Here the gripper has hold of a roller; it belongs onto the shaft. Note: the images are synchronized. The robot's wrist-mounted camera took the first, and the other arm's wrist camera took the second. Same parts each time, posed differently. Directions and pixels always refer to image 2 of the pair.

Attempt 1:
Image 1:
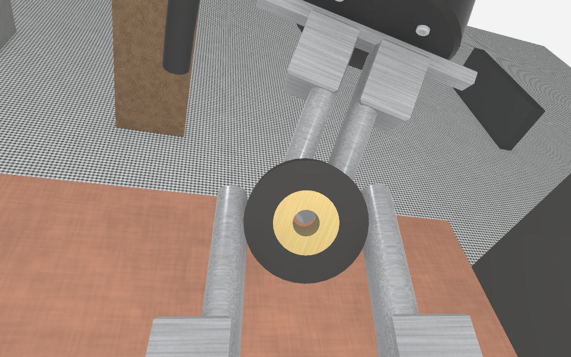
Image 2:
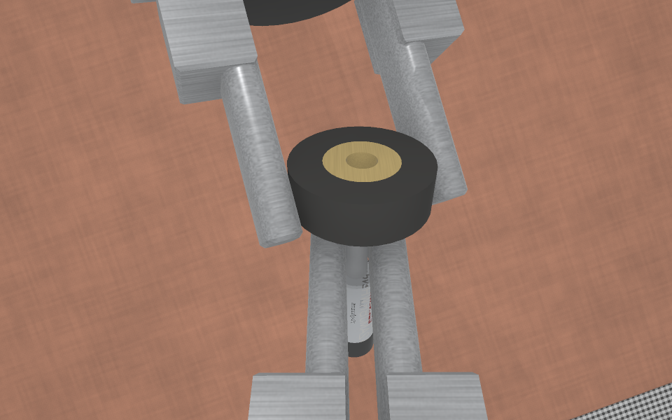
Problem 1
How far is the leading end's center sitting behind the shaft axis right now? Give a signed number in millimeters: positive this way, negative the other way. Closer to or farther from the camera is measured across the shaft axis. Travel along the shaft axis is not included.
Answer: 0.2
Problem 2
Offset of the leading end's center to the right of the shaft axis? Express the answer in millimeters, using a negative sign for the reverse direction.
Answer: 0.5
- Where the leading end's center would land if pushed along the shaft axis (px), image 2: [360, 207]
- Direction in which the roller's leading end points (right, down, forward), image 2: [0.00, 0.80, 0.60]

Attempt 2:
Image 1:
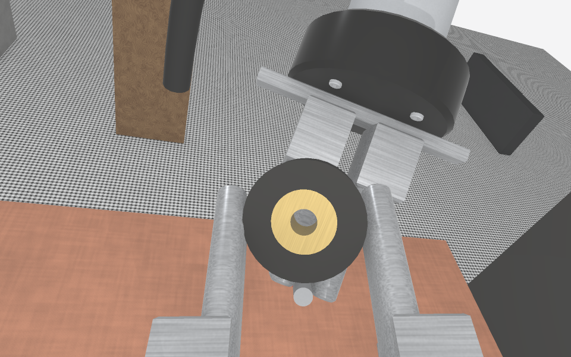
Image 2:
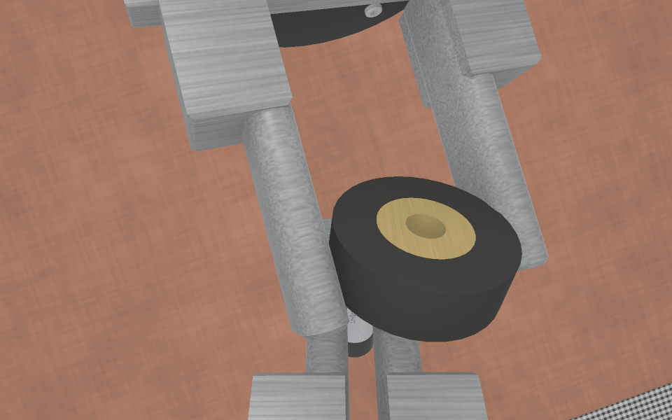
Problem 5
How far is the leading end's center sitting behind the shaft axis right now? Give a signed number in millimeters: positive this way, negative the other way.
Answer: -28.1
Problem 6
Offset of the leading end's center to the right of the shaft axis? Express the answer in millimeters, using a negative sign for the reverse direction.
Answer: 14.9
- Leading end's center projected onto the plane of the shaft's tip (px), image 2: [410, 284]
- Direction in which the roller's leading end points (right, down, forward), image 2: [-0.11, 0.81, 0.57]
